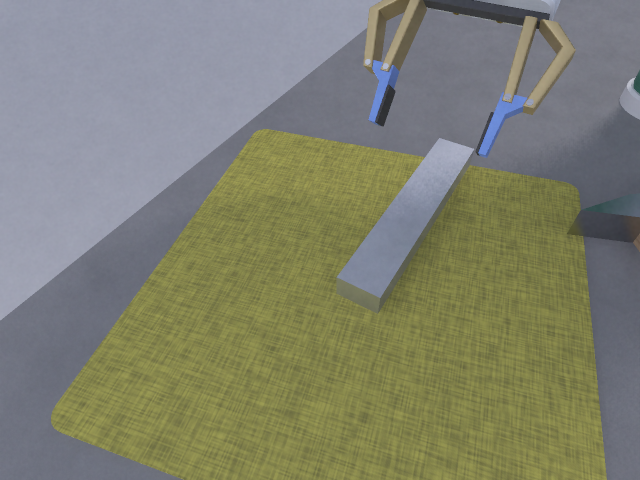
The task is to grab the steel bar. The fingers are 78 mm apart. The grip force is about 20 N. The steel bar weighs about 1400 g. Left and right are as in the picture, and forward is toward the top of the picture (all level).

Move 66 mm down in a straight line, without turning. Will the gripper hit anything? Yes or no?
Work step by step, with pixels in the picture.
Path of the gripper's tip: [426, 138] to [414, 201]
Height above the table: 98 mm to 32 mm
Nothing is in the way.
Answer: No
